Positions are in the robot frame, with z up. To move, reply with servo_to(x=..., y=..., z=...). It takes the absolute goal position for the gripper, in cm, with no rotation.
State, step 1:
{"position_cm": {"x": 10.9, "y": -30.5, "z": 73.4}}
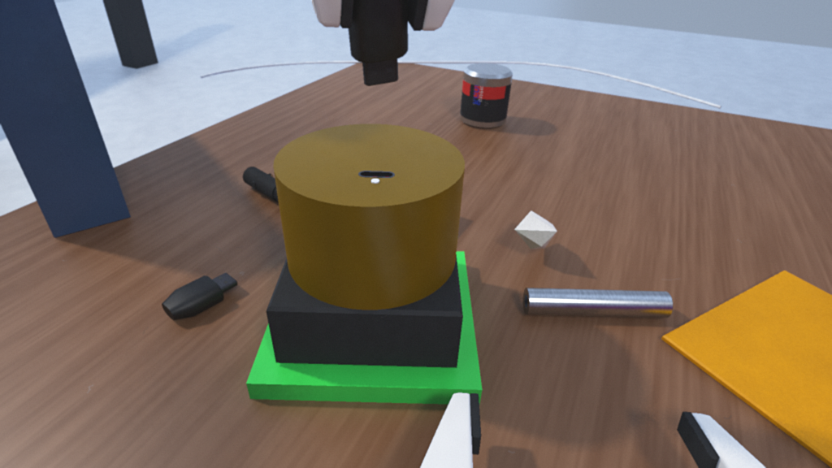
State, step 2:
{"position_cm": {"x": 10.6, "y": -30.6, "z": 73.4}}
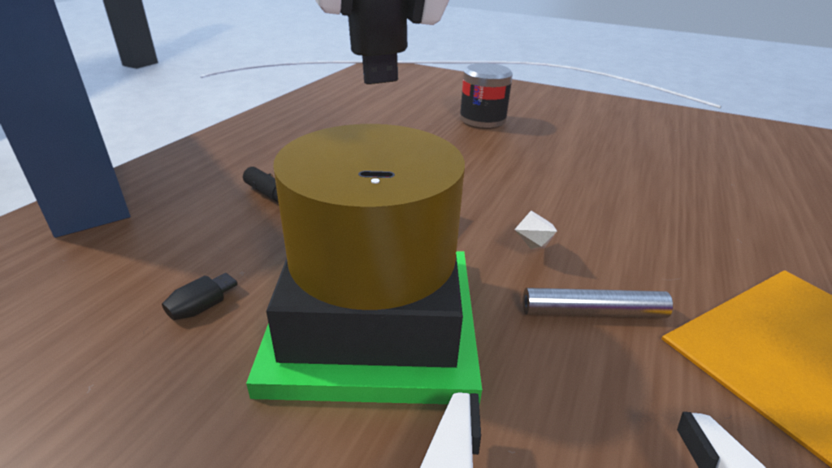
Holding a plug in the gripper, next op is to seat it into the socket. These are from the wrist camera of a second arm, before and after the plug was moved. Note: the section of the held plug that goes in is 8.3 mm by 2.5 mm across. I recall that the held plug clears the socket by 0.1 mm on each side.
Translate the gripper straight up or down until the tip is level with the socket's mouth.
servo_to(x=10.6, y=-30.6, z=71.0)
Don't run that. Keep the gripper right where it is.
servo_to(x=10.6, y=-30.6, z=73.4)
